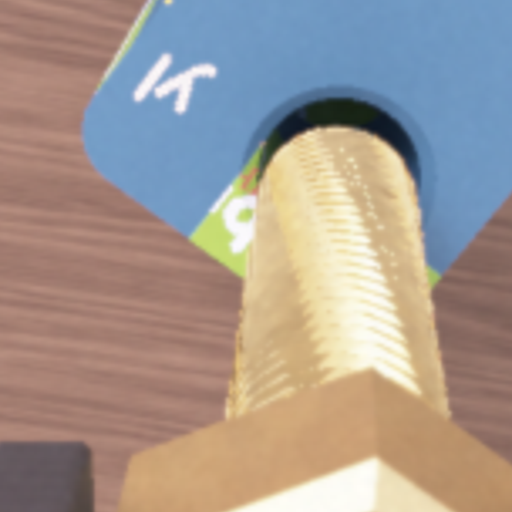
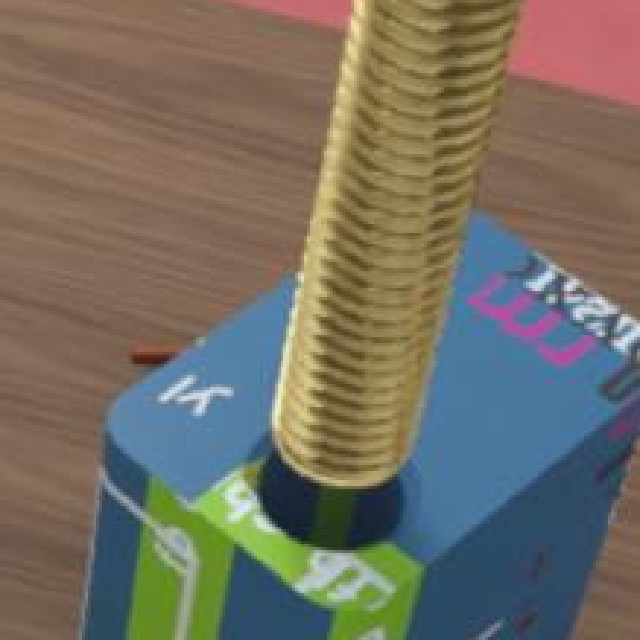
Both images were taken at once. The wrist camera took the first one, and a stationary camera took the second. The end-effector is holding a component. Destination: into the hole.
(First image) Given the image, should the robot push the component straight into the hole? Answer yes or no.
Yes. It's lined up and straight, so slide it straight in.
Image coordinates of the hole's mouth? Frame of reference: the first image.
(338, 181)
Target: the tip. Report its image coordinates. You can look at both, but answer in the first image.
(336, 200)
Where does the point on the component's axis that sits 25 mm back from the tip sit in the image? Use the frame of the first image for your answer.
(336, 267)
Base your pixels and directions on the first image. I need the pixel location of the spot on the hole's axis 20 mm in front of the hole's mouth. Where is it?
(339, 229)
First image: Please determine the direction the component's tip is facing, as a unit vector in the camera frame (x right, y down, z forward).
[0.00, -0.27, 0.96]
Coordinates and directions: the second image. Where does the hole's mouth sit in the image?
(332, 483)
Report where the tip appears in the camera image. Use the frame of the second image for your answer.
(340, 438)
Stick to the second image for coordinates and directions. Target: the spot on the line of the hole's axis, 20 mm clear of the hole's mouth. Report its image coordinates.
(354, 388)
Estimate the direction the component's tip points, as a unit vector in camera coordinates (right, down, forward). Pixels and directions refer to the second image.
[-0.07, 0.68, 0.73]
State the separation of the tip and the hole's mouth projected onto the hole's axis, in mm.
9.2
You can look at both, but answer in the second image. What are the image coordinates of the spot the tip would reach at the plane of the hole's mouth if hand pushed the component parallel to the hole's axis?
(330, 481)
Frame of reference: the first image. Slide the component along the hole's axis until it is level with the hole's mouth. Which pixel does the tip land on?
(336, 179)
